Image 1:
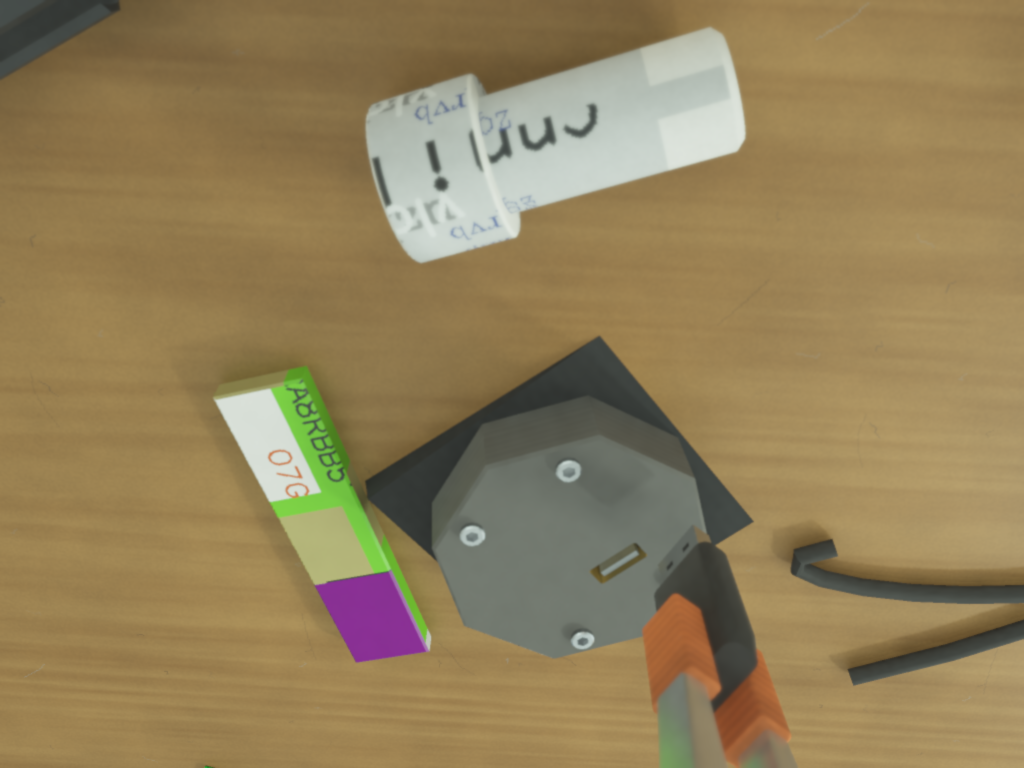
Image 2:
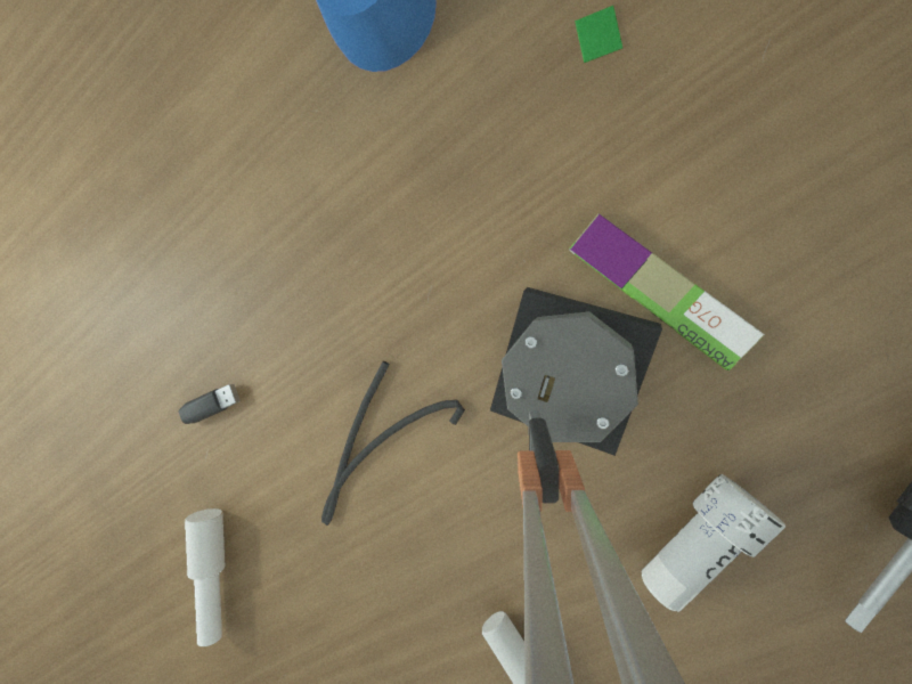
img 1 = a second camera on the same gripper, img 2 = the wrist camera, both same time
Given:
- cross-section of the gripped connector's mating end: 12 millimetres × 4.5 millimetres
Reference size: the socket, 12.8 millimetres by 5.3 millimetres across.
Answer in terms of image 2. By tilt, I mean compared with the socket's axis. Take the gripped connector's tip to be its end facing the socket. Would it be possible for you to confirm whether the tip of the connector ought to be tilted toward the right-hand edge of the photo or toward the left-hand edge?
It ought to be tilted toward the right-hand edge.
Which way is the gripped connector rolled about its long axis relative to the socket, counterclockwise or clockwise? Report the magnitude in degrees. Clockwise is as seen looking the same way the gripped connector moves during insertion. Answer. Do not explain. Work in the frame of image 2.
counterclockwise, 17 degrees
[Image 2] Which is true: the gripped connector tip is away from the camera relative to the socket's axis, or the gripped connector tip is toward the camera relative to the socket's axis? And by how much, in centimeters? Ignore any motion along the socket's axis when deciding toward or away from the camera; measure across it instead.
away, 1.5 cm
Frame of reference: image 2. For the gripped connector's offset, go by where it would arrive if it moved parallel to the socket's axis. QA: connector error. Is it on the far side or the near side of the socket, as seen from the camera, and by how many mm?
Far side, 15 mm
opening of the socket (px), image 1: (618, 563)
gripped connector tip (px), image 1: (683, 550)
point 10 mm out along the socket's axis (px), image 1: (626, 594)
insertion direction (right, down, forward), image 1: [-0.07, -0.49, 0.87]
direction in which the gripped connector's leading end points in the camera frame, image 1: [0.06, -0.27, 0.96]
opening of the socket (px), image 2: (546, 388)
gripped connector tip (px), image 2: (534, 422)
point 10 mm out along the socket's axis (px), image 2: (543, 394)
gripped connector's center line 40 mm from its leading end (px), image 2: (546, 471)
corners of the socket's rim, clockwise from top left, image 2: (544, 374), (555, 377), (547, 402), (536, 399)
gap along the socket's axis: 0.7 cm
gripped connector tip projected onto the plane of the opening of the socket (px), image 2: (536, 417)
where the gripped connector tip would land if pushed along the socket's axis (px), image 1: (675, 529)
